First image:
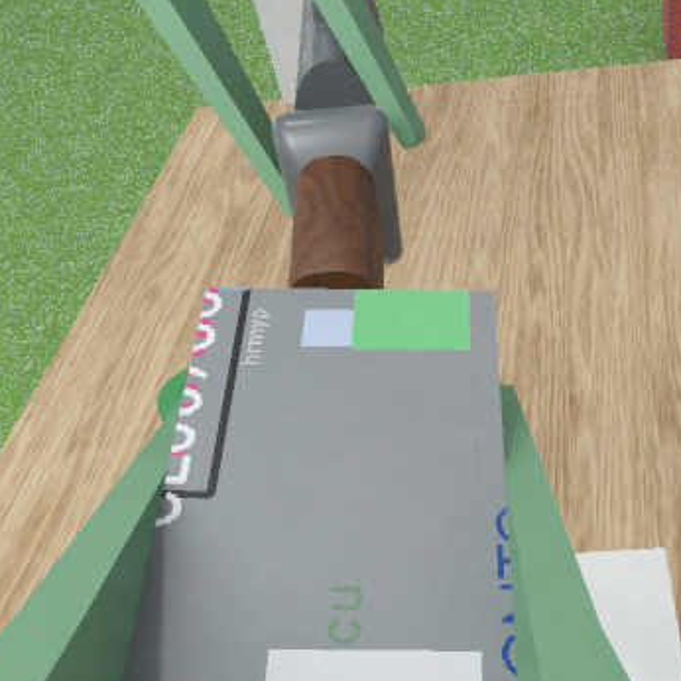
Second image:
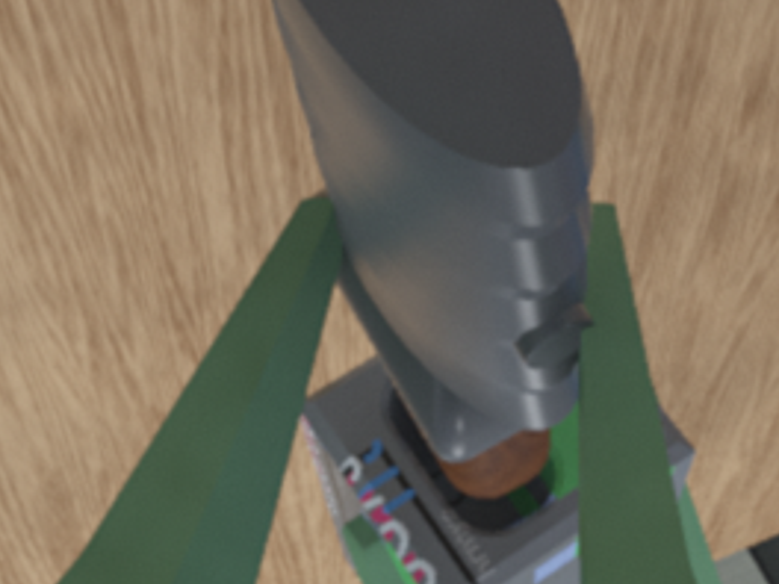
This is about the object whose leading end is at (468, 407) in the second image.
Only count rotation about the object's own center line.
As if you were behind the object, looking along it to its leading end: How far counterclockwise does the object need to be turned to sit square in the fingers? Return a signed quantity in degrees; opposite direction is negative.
-32

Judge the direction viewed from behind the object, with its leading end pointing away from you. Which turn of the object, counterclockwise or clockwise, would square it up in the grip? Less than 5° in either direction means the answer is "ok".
Clockwise
